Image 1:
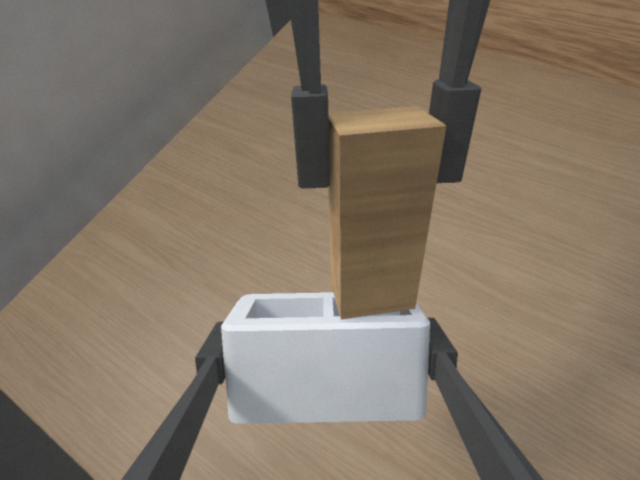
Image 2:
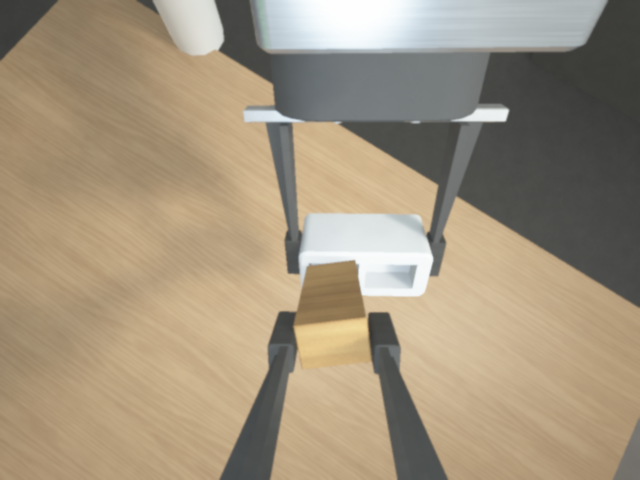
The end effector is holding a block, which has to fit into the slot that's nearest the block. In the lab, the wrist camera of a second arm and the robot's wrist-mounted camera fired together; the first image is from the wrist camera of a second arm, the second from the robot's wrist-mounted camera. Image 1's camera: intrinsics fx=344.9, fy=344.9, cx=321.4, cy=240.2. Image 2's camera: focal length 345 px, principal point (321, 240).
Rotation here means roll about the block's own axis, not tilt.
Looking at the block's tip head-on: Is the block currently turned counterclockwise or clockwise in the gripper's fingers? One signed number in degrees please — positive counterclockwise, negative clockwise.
-8.1

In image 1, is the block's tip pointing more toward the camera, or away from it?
Away

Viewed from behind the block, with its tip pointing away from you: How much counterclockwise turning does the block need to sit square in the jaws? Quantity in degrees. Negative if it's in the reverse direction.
-8.1

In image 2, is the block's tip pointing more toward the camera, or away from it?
Away

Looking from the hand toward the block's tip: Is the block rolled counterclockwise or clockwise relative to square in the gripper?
Counterclockwise

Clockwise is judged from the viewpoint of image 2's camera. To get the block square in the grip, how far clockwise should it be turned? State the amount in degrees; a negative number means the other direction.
8.1
